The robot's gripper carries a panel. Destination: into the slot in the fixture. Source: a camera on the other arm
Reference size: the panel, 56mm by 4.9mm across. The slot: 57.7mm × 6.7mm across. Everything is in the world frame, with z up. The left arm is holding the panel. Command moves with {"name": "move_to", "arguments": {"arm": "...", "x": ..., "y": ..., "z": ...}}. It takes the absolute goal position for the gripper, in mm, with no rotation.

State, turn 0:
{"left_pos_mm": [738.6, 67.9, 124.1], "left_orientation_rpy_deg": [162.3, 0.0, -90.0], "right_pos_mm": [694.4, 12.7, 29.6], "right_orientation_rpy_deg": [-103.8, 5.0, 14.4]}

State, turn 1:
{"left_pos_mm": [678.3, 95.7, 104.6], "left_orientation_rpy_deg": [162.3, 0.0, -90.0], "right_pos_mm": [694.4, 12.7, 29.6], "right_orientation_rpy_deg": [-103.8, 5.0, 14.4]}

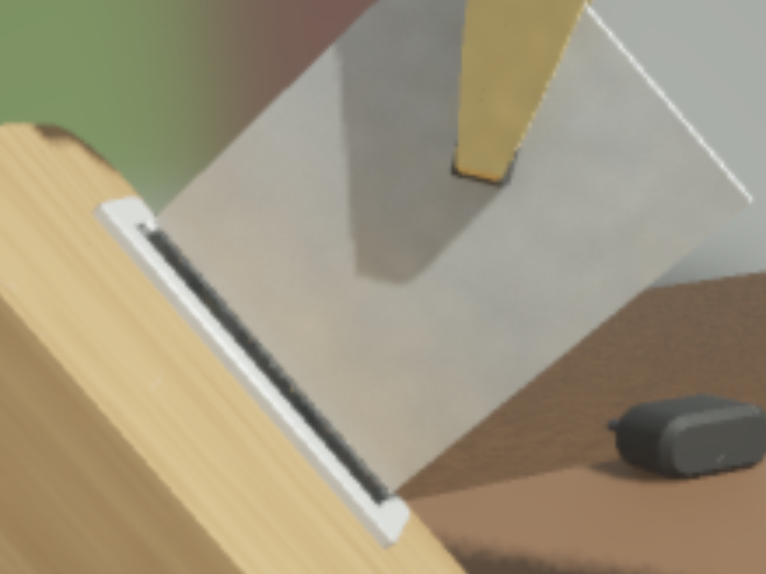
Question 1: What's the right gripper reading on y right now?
12.7 mm
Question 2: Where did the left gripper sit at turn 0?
[738.6, 67.9, 124.1]
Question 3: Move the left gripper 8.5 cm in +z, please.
{"name": "move_to", "arguments": {"arm": "left", "x": 678.3, "y": 95.7, "z": 189.6}}
